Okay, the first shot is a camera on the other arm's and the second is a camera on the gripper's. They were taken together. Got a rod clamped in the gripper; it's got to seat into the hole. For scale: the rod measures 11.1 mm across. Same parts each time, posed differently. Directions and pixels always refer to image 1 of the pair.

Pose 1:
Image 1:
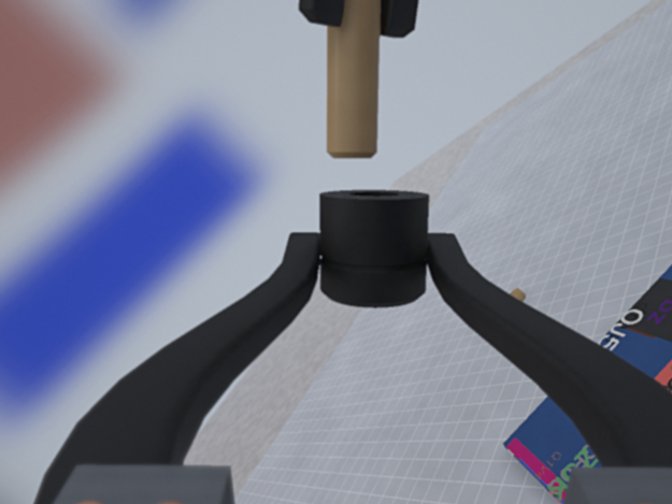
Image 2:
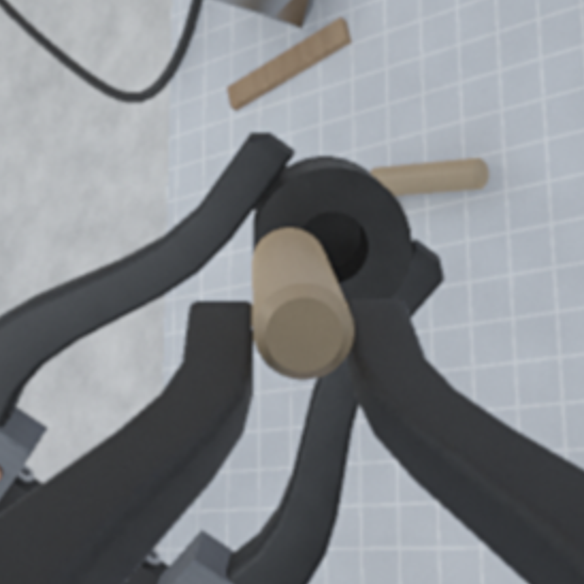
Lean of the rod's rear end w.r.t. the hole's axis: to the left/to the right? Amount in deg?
0°
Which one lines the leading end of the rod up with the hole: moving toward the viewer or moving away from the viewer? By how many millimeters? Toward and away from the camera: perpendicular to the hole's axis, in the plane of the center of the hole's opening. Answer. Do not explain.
5 mm away
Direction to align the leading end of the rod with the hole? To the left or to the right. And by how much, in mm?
5 mm right
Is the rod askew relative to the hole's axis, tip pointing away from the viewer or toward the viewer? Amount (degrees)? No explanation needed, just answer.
1° toward
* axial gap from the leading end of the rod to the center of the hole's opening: 8 mm

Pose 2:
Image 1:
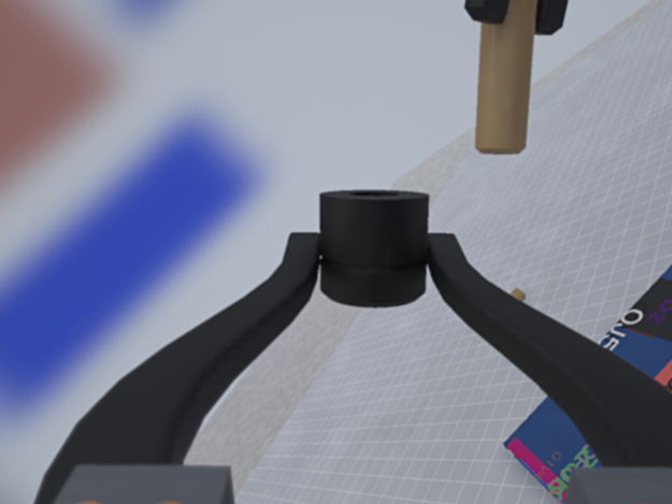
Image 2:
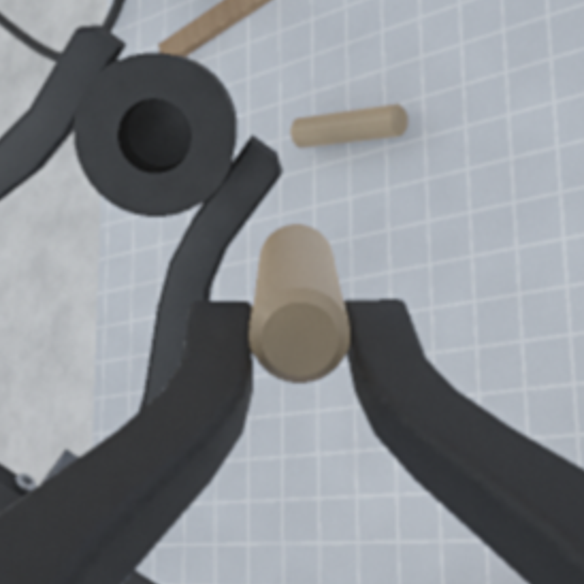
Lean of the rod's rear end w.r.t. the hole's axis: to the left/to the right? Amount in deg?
0°
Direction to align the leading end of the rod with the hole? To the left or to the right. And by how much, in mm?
28 mm left
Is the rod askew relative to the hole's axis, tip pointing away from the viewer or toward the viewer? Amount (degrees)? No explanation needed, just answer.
2° away
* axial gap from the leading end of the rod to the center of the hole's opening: 9 mm
